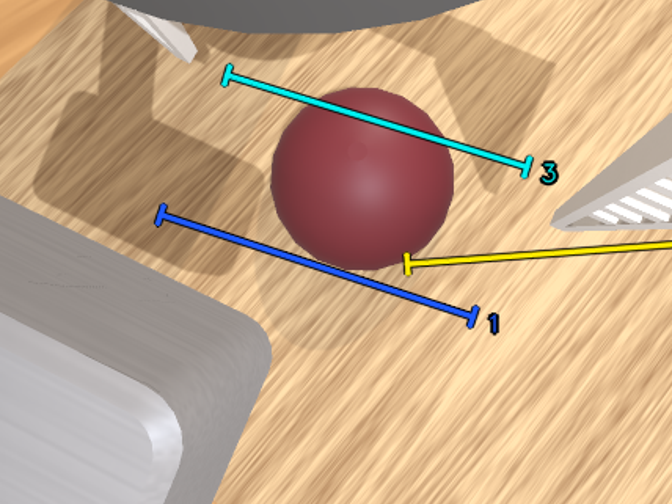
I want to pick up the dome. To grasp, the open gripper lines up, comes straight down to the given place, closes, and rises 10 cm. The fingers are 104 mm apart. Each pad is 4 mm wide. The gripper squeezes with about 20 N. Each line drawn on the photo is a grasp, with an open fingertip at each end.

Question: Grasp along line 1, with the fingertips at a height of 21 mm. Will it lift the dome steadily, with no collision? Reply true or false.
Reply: false
